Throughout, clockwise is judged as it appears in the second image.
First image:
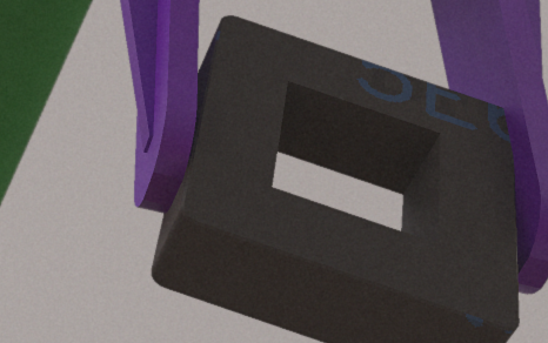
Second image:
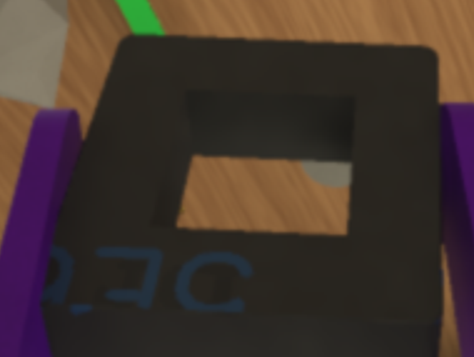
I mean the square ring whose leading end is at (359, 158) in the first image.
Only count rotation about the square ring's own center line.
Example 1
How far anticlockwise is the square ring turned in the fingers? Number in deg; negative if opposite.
-7
